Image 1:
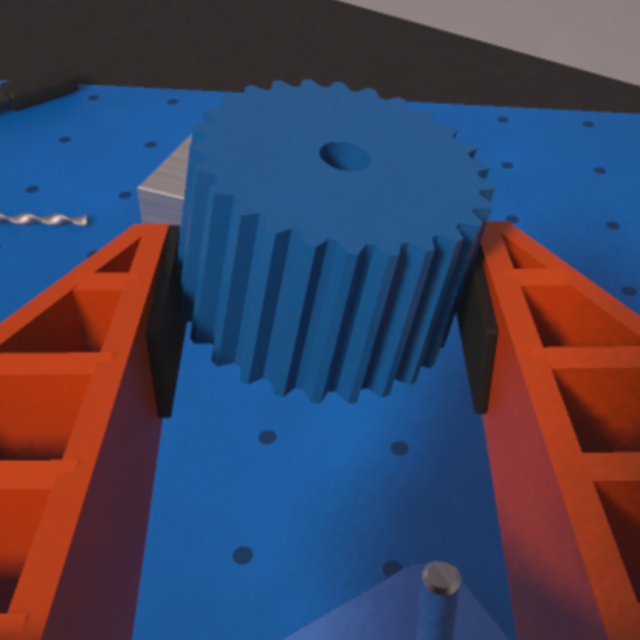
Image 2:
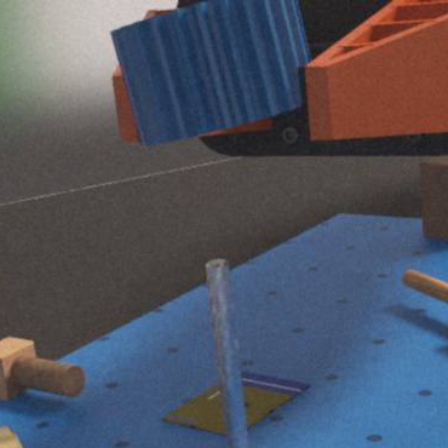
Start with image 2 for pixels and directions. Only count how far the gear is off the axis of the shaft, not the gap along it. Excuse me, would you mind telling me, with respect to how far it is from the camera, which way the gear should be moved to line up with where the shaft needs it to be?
Farther from the camera
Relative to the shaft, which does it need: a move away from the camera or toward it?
away
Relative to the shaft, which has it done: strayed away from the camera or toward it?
toward
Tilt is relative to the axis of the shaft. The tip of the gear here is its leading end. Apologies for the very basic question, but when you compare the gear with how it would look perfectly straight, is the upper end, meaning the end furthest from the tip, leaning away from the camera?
Yes
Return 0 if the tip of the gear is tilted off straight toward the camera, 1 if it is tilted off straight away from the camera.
0
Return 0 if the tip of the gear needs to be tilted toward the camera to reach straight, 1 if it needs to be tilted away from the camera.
1
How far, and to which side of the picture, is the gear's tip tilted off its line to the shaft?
9° to the right
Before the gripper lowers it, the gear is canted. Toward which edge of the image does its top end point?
Left
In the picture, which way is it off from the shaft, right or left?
right
